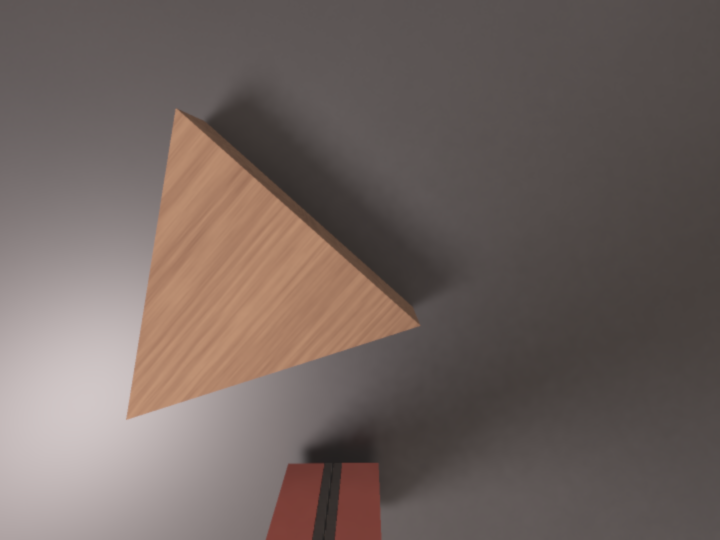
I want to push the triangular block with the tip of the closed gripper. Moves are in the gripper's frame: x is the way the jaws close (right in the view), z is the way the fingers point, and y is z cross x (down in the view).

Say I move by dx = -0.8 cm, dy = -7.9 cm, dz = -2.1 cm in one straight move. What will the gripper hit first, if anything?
The triangular block
